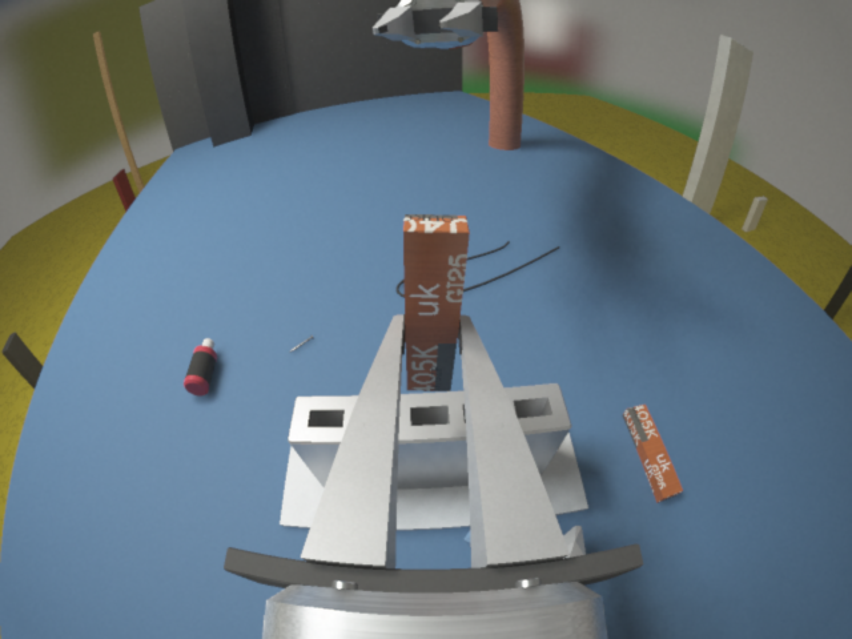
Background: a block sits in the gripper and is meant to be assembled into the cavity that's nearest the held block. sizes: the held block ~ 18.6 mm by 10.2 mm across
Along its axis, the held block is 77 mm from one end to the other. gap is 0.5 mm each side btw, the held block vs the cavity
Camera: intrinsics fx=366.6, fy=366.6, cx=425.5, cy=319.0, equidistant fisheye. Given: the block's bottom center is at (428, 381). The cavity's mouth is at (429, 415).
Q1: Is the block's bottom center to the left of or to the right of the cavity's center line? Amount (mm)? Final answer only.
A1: 0.3 mm right

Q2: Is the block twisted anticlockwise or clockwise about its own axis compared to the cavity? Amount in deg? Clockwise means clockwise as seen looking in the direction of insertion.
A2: 2° clockwise

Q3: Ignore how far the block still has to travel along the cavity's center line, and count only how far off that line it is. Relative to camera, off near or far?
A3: Near

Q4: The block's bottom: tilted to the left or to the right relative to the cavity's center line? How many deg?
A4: 3° left

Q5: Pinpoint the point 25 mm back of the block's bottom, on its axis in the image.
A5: (430, 343)

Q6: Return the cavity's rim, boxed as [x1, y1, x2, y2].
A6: [410, 405, 449, 426]

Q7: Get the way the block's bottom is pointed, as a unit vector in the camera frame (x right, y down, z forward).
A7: [-0.02, 0.71, 0.70]

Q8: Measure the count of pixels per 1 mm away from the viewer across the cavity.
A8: 1.7

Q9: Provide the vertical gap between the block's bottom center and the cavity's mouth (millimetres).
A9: 32.1

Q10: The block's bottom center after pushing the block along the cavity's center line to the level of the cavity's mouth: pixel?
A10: (430, 418)

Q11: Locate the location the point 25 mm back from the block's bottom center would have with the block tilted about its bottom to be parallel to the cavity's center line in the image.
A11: (427, 343)
